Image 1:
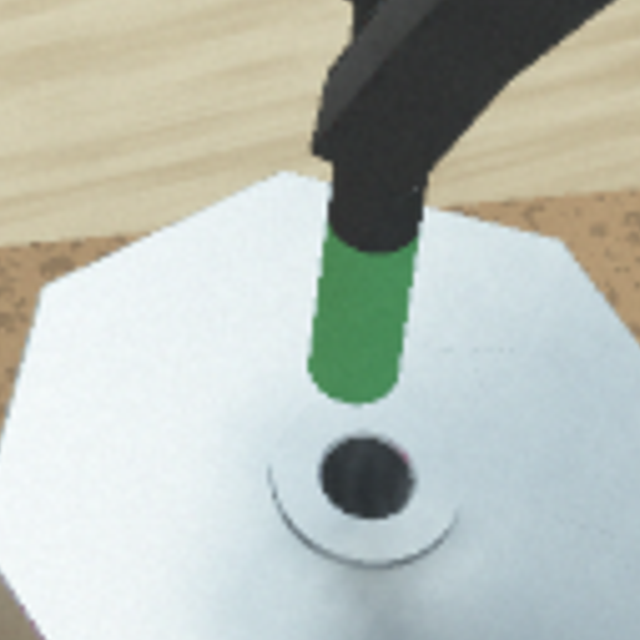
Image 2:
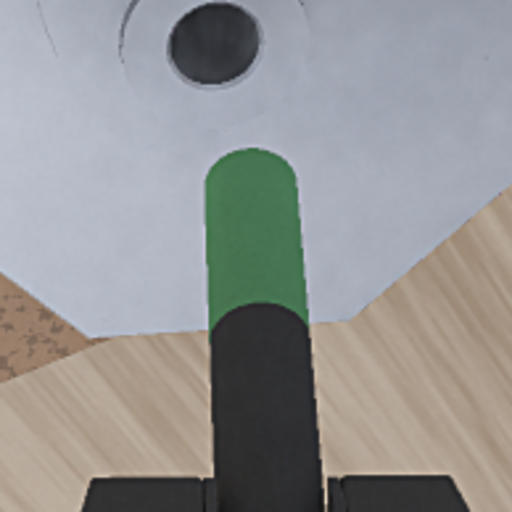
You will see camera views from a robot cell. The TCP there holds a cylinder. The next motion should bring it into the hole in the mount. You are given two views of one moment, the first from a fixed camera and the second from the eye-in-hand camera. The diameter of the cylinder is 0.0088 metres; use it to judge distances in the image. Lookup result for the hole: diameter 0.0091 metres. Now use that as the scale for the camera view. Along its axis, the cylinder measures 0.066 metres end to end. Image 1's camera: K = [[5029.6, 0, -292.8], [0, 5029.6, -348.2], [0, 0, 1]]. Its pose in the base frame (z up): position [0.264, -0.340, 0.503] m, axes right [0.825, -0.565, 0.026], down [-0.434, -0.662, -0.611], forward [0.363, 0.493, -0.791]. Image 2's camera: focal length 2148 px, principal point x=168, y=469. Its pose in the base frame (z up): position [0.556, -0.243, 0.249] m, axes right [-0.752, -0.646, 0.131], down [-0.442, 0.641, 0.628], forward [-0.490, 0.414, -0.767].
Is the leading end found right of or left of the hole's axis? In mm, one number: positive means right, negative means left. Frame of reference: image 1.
-3.9

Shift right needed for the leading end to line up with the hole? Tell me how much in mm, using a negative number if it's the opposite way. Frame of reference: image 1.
3.9

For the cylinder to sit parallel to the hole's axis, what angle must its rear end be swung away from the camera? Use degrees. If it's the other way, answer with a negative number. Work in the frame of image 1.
-7

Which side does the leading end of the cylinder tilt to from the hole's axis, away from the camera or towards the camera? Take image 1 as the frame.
towards

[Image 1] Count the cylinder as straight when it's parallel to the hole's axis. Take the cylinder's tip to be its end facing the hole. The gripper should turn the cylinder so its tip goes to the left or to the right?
So the tip goes to the left.

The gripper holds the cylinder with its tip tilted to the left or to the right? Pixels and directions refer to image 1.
The tip is tilted to the right.

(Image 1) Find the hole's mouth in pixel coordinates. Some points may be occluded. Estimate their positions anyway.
x=367, y=475

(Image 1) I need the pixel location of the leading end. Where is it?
x=352, y=374

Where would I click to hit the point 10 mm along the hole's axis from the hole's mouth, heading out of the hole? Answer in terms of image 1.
x=380, y=426

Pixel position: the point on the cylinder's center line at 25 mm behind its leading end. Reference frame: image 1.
x=375, y=211

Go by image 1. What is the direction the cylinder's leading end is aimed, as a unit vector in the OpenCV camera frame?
[0.00, 0.71, 0.70]

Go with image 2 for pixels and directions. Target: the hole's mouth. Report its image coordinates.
x=215, y=46

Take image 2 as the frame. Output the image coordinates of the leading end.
x=250, y=180

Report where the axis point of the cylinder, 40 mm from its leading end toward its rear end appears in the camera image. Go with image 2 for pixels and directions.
x=267, y=467

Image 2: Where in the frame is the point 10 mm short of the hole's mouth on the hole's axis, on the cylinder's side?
x=230, y=95

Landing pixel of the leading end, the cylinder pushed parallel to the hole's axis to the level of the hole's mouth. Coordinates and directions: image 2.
x=219, y=81

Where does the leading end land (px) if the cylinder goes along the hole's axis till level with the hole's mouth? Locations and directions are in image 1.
x=327, y=470

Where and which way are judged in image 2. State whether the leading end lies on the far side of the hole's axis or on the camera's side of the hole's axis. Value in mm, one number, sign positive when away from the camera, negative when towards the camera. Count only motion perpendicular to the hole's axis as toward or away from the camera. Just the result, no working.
3.9

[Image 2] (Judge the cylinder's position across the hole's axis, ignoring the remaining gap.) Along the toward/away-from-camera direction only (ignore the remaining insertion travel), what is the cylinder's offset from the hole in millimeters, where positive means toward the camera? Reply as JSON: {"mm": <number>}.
{"mm": -3.9}
